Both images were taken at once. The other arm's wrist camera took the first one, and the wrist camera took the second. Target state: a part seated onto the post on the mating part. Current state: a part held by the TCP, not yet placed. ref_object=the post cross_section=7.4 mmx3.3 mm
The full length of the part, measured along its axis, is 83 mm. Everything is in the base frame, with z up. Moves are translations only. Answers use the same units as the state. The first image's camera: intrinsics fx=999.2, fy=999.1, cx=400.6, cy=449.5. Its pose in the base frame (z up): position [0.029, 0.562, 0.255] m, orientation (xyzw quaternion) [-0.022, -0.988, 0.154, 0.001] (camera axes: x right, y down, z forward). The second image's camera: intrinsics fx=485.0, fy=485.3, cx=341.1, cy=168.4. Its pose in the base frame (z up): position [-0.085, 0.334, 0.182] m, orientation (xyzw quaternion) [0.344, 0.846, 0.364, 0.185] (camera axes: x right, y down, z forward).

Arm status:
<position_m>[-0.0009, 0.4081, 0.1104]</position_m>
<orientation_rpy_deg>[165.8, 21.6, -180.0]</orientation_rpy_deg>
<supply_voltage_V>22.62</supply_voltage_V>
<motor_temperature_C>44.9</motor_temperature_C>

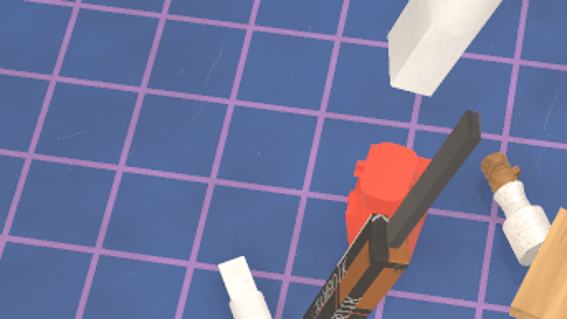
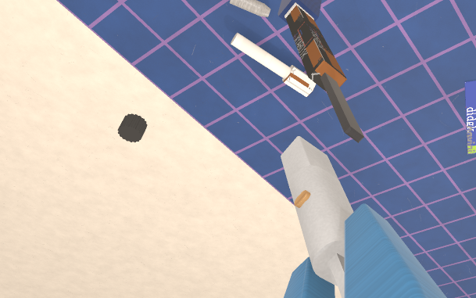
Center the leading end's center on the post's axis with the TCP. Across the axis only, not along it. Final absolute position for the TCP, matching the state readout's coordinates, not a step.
[-0.0168, 0.4184, 0.1041]
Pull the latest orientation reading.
[165.8, 21.6, -180.0]
